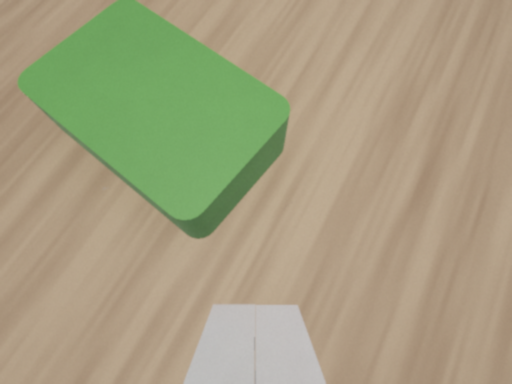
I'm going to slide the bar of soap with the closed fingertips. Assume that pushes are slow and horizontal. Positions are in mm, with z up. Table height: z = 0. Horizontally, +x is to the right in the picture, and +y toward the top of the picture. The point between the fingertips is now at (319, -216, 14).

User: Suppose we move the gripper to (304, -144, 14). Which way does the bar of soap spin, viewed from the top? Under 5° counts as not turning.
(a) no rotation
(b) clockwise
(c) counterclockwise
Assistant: c

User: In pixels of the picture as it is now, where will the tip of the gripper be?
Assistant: (216, 137)

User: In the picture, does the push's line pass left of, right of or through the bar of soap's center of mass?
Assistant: Right of it
